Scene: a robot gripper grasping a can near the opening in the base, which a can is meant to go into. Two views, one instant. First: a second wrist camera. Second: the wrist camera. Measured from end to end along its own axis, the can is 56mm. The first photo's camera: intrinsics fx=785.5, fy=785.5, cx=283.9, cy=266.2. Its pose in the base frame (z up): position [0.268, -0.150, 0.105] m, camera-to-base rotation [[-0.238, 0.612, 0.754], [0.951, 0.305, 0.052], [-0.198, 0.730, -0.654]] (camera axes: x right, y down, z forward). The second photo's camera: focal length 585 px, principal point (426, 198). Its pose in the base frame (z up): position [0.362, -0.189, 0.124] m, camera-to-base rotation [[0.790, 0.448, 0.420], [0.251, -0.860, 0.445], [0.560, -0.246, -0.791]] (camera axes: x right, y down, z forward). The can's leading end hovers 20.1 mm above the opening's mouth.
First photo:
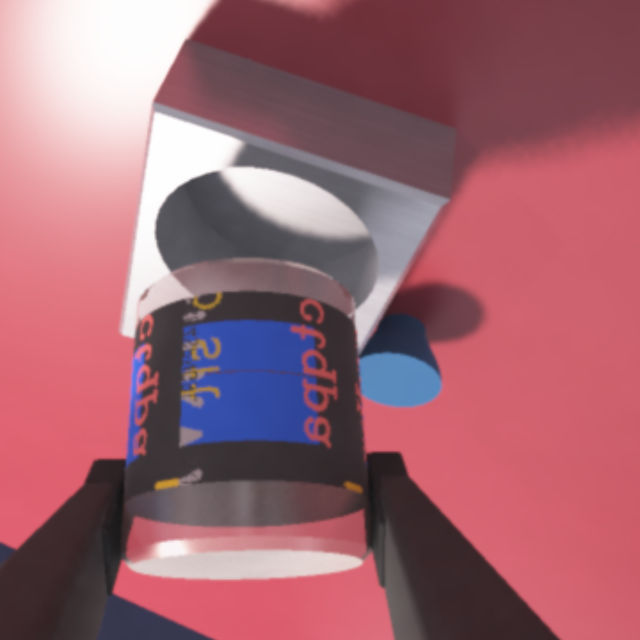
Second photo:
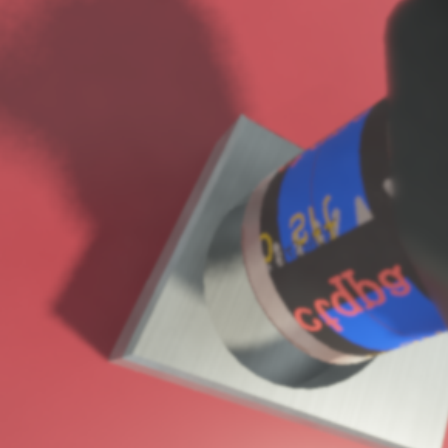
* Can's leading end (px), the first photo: (246, 304)
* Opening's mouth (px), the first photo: (264, 256)
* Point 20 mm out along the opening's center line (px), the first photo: (245, 318)
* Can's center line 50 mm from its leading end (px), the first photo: (247, 536)
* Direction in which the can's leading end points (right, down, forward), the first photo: [-0.03, -0.89, 0.46]
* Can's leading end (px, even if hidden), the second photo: (326, 261)
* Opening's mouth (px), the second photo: (313, 278)
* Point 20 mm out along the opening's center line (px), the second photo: (346, 267)
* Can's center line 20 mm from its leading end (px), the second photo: (386, 232)
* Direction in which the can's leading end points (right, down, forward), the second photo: [-0.75, 0.38, 0.54]
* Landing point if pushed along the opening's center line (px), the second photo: (293, 274)
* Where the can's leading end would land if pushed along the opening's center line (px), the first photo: (265, 240)
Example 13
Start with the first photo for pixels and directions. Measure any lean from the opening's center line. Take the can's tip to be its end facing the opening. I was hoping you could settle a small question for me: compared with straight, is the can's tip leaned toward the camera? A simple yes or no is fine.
Yes
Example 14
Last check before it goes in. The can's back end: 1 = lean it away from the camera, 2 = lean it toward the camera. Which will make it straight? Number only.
2
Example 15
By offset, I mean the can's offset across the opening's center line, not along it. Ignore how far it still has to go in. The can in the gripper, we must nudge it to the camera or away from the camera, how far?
Away from the camera, 5 mm.
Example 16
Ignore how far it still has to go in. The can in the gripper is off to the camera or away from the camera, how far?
To the camera, 5 mm.
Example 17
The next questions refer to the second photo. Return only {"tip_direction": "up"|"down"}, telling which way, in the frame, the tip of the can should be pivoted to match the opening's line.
{"tip_direction": "up"}
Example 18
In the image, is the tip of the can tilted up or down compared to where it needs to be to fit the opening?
down
